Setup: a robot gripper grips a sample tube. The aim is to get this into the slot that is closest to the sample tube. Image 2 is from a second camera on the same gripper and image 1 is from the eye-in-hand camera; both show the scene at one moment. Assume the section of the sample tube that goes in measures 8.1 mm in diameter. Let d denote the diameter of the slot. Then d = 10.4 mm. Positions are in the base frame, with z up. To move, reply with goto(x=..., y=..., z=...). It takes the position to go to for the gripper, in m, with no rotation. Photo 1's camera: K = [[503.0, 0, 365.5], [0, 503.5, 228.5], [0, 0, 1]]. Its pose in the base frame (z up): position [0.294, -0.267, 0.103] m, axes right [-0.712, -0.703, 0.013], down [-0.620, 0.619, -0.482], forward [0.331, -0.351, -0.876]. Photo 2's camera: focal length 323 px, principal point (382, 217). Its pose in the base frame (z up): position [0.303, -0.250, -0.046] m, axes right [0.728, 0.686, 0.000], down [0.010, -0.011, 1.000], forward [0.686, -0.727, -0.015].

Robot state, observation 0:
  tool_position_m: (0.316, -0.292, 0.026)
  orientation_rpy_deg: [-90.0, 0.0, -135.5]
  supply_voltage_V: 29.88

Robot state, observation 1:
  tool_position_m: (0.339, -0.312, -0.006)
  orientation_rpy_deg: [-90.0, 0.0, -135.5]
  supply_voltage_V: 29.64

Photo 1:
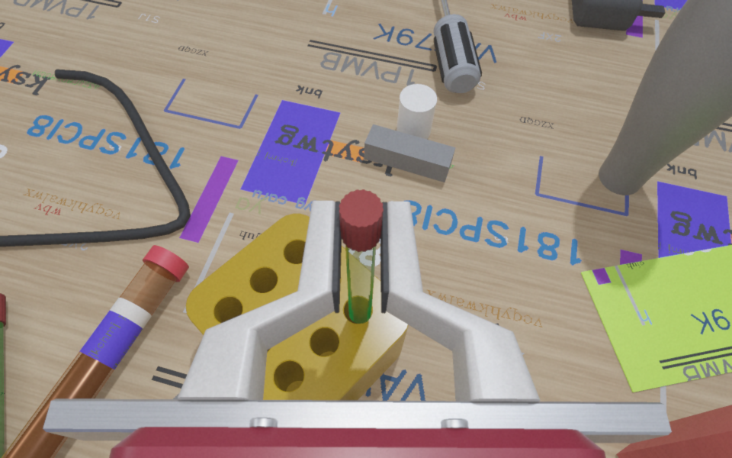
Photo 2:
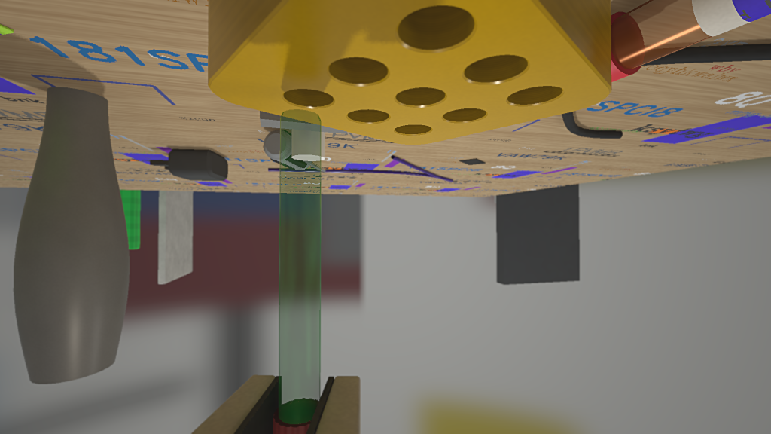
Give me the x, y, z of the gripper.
(0.339, -0.312, -0.006)

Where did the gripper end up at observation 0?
(0.316, -0.292, 0.026)
